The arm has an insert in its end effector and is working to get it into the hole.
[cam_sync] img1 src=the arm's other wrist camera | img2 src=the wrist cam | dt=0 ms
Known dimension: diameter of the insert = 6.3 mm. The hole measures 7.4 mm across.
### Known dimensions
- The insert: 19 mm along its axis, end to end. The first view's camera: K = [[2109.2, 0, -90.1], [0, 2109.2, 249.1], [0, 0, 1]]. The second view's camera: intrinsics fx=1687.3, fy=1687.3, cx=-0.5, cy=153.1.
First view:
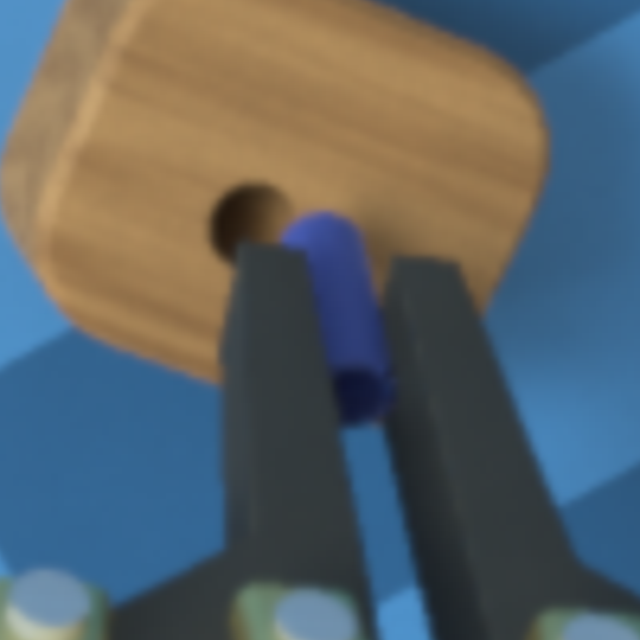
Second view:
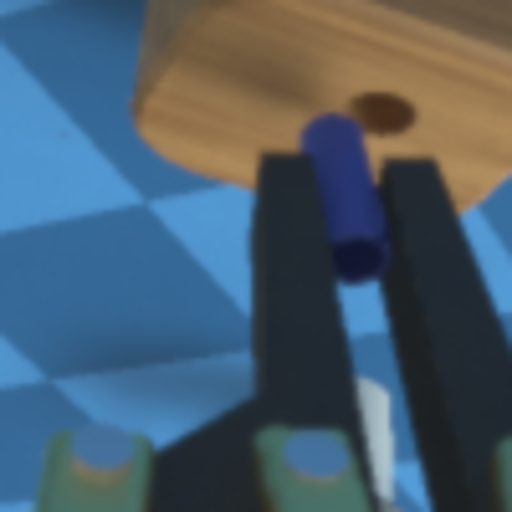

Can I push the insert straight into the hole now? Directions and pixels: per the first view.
Not yet. Swing the insert's tail end 8° right and 20° up in the image, pivoting on its tip. Shift the insert 4.5 mm left and 0.7 mm up in the image. Then guide it straight in.
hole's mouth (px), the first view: (251, 226)
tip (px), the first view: (321, 245)
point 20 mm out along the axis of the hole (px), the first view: (326, 293)
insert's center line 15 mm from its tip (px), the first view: (345, 361)
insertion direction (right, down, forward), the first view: [-0.11, -0.25, 0.96]
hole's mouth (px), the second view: (379, 114)
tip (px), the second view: (330, 140)
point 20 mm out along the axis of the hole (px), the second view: (369, 285)
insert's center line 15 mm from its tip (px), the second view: (350, 232)
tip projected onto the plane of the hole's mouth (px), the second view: (333, 106)
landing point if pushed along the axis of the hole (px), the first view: (306, 232)
